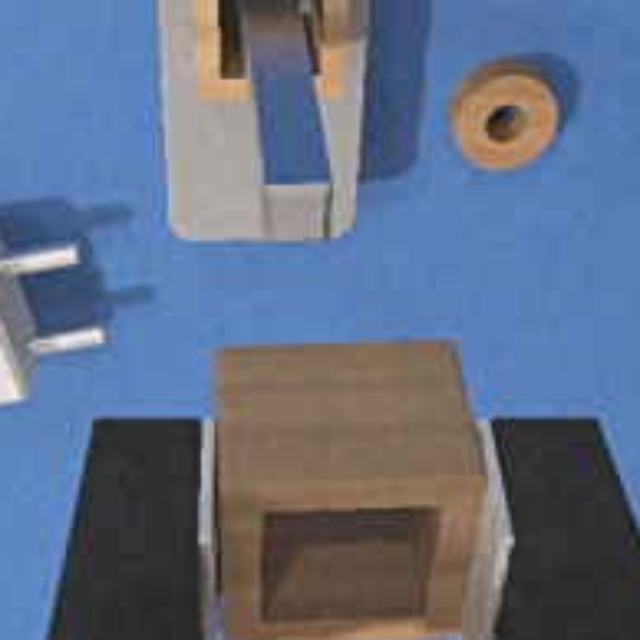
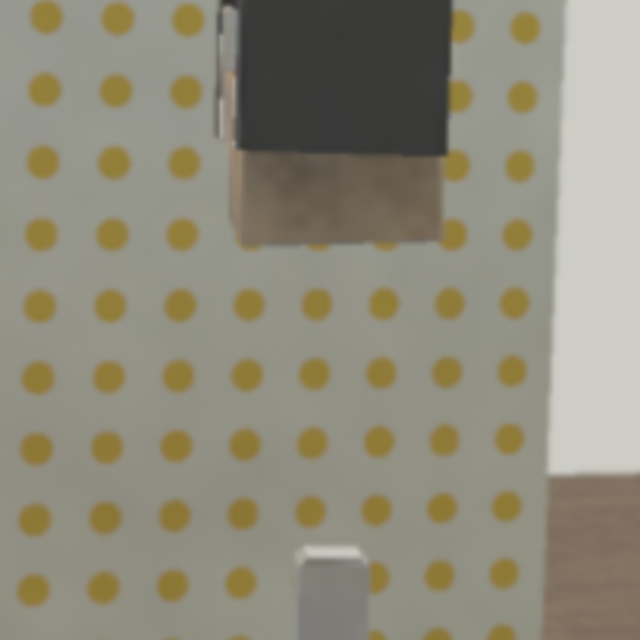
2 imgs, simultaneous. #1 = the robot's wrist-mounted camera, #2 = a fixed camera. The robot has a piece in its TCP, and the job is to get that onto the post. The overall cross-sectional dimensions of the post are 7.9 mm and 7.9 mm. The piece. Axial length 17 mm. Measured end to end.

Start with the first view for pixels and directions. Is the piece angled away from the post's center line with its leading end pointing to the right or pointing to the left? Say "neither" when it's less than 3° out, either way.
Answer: neither
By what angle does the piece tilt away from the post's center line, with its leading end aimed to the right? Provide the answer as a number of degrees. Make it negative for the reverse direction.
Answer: 0
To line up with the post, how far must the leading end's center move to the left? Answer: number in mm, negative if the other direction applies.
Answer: -0.1
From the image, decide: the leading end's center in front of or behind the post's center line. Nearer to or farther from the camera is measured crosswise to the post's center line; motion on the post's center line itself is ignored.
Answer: behind
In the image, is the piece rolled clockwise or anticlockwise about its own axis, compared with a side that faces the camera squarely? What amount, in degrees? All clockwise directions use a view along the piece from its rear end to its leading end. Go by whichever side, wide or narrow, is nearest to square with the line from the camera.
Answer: clockwise, 8°
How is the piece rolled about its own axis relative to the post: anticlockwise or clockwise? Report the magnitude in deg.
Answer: 0°
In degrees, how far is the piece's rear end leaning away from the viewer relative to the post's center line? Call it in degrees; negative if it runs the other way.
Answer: 3
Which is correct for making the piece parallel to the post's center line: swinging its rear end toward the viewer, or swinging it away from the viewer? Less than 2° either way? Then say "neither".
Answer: toward
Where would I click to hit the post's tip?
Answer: (298, 218)
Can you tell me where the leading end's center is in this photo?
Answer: (328, 428)
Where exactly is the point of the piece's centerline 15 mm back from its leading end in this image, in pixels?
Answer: (344, 545)
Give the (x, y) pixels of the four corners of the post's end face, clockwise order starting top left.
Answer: (274, 197), (324, 195), (322, 239), (273, 240)
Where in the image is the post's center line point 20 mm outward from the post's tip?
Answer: (313, 321)
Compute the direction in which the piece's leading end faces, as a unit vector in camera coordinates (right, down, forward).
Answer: [-0.05, -0.73, 0.68]
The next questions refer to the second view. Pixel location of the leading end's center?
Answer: (335, 233)
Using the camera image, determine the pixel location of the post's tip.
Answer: (332, 551)
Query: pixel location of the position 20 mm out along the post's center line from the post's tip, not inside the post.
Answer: (338, 377)
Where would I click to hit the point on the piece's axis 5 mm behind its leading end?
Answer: (334, 188)
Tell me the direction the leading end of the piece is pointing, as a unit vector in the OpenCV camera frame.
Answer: [0.00, 0.99, 0.16]
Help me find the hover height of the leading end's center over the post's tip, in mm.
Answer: 36.3 mm
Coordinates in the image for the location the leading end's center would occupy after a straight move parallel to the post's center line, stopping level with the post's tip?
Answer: (325, 551)
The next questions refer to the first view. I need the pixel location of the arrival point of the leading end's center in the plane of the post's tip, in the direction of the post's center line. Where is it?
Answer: (298, 224)
